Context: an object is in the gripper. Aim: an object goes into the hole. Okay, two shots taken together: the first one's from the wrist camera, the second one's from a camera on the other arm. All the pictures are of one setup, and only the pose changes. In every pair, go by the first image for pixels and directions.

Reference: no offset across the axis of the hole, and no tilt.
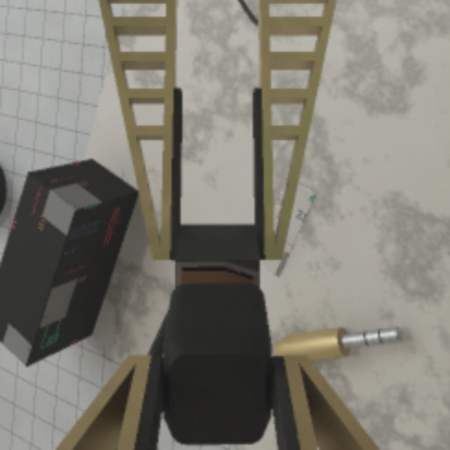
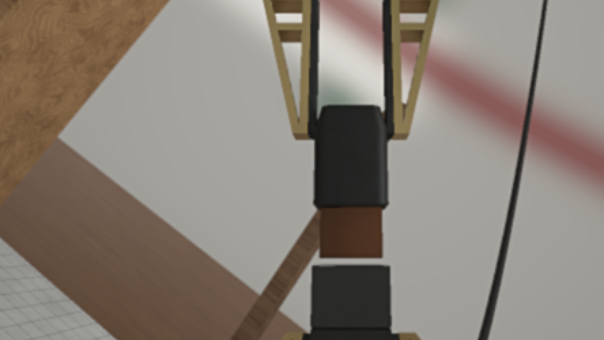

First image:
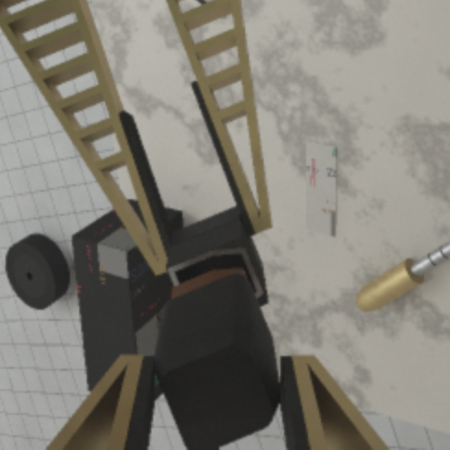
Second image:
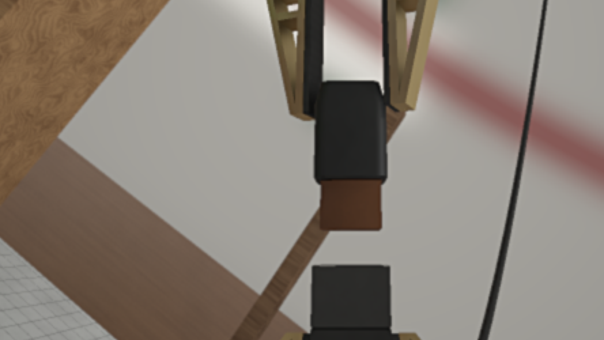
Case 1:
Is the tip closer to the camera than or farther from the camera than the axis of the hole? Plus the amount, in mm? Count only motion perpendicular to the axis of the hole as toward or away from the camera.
0.1 mm closer
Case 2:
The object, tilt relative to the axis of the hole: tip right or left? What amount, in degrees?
0.0°
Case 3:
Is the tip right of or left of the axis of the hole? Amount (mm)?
0.0 mm
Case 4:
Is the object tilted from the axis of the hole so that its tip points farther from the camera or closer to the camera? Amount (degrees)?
0.0°

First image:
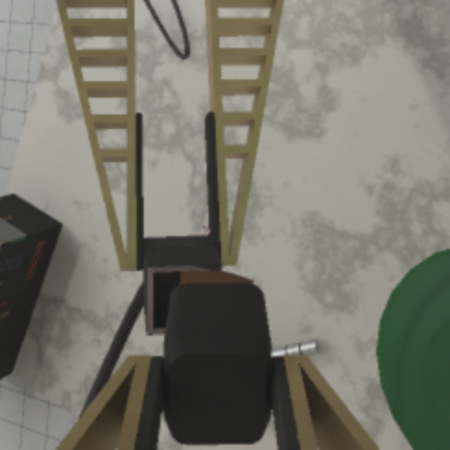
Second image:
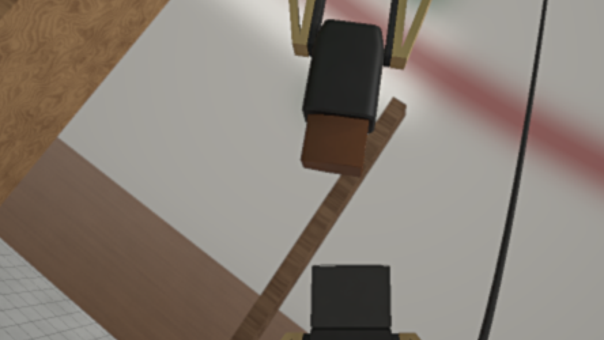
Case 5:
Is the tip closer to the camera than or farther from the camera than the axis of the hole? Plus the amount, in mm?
5.6 mm closer
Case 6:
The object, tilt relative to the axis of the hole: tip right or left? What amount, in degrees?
8.5° right
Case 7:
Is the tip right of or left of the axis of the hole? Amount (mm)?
6.7 mm right
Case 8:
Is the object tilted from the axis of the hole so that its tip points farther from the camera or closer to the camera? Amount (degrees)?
0.2° closer

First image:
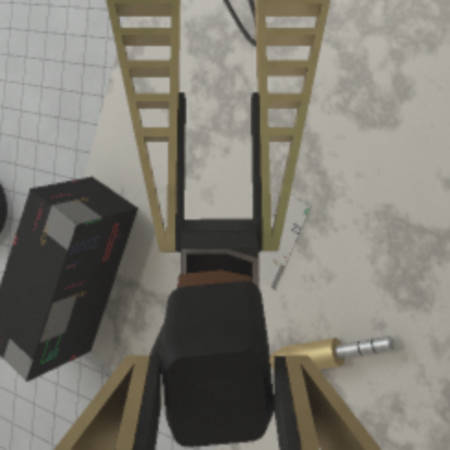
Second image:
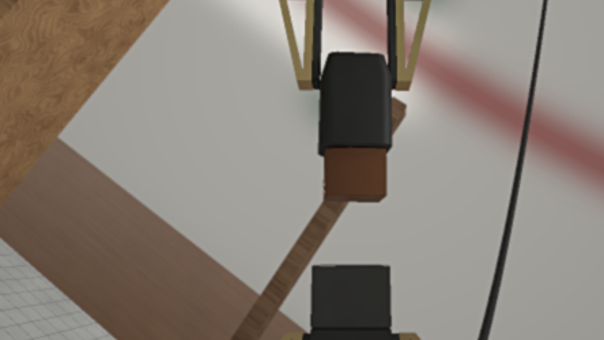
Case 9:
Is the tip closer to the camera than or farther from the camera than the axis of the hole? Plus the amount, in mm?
1.8 mm closer
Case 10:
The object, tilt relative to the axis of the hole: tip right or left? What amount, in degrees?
0.5° right
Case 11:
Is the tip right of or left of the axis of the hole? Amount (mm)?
0.6 mm left
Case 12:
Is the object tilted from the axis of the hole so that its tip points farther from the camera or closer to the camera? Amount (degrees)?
2.2° closer

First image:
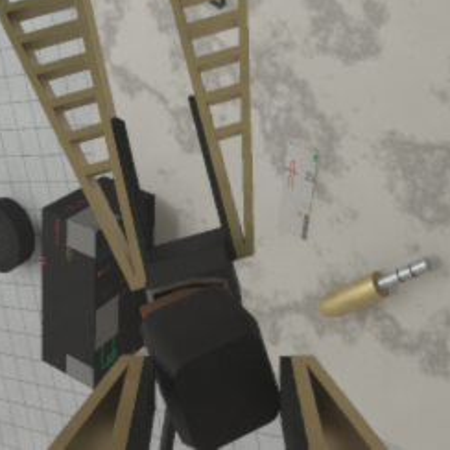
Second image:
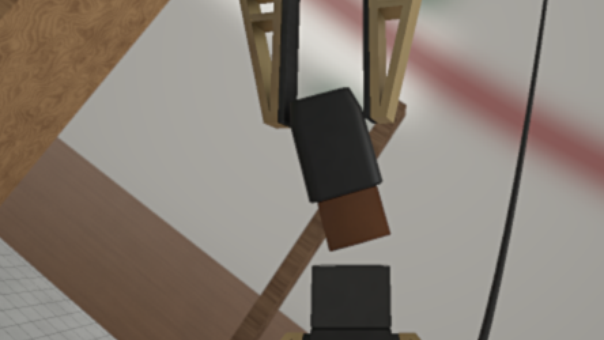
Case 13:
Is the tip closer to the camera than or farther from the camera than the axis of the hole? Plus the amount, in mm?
0.7 mm closer
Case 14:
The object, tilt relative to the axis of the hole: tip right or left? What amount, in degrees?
12.8° left
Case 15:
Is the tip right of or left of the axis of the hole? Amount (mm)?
2.3 mm left
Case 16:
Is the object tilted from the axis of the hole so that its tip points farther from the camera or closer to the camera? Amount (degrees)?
10.6° farther

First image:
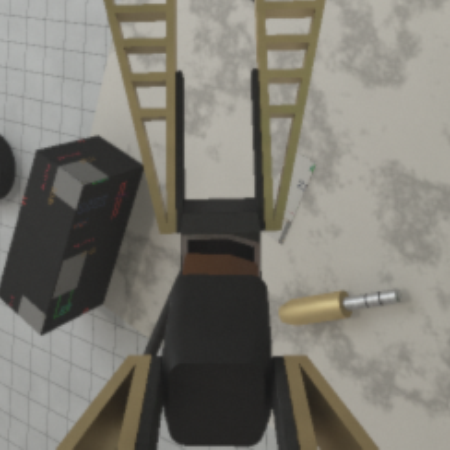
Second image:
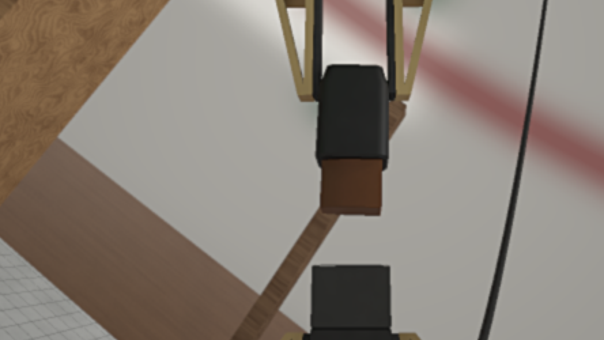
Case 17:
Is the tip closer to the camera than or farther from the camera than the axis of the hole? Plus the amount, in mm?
2.1 mm closer
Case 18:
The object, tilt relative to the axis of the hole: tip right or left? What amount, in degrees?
1.7° right
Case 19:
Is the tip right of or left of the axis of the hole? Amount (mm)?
0.0 mm
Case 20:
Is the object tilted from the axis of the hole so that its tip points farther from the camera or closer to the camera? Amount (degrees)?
5.3° closer
